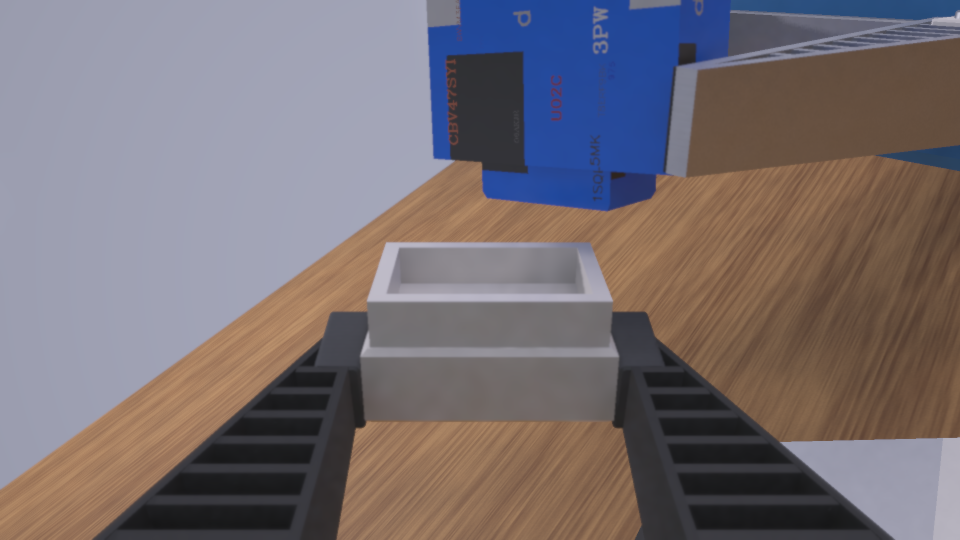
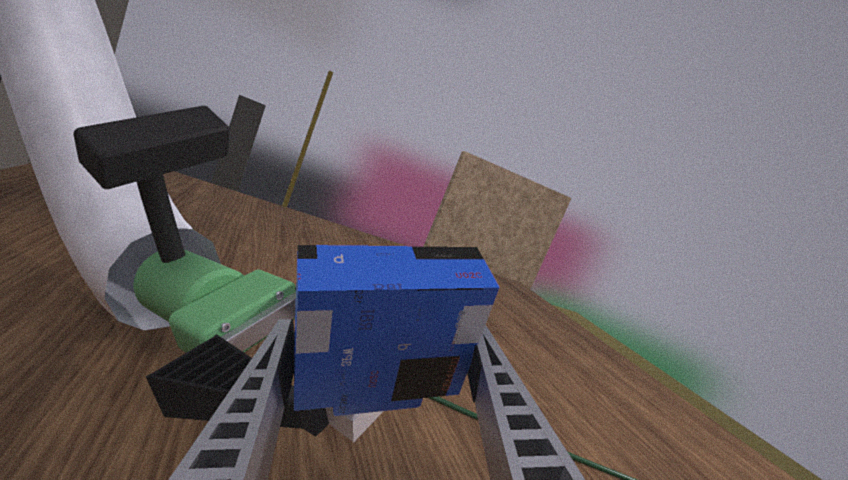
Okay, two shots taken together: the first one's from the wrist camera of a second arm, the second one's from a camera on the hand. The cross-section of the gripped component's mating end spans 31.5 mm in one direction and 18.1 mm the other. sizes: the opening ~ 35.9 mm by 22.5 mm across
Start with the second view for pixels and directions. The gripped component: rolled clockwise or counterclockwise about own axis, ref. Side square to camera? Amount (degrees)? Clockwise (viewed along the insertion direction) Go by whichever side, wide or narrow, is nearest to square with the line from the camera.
counterclockwise, 18 deg
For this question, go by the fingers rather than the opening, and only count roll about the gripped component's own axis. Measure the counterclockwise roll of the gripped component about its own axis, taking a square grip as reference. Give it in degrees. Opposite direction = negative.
10
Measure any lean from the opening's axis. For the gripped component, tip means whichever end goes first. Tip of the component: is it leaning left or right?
Left.
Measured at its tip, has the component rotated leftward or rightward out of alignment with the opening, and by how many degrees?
Leftward, 7°
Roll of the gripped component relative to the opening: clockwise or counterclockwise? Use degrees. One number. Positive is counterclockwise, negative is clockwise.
-41
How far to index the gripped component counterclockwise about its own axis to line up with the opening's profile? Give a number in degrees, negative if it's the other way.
41
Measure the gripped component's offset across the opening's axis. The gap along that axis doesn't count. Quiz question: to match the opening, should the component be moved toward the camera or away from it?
Away from it
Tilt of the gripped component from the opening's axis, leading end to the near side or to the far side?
far side
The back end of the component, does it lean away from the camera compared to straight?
No
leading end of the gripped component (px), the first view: (567, 198)
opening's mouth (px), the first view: (488, 269)
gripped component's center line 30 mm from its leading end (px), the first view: (567, 50)
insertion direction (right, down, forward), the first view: [0.00, 0.92, 0.39]
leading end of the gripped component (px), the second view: (374, 391)
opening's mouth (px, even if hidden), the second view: (361, 352)
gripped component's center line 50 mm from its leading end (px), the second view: (394, 291)
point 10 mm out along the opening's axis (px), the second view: (361, 335)
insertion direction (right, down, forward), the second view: [-0.06, 0.86, 0.51]
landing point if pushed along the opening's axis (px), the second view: (374, 403)
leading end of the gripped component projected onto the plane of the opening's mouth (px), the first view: (565, 229)
